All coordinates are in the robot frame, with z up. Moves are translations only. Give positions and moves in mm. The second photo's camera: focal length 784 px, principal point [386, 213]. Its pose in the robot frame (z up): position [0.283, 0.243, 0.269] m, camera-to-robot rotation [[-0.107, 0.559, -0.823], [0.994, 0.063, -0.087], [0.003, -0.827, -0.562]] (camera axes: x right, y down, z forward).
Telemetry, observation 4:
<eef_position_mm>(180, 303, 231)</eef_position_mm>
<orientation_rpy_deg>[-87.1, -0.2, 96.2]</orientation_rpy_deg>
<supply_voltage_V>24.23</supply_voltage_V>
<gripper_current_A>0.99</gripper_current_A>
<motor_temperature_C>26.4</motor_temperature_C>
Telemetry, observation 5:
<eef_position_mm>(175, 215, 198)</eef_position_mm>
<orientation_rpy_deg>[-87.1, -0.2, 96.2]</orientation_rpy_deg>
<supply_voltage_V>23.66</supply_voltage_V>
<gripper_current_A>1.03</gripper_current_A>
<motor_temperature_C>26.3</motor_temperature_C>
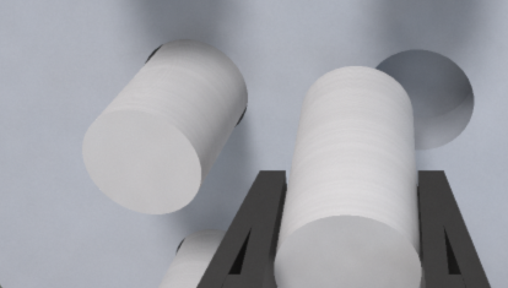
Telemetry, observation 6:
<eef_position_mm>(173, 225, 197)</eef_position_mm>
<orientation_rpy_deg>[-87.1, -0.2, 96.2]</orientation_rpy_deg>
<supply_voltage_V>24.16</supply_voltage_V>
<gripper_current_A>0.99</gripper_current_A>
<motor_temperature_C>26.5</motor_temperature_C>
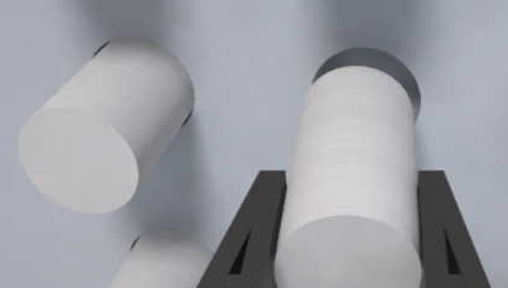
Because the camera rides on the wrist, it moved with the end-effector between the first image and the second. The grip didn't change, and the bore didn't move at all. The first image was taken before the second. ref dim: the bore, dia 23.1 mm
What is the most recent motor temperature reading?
26.5 C
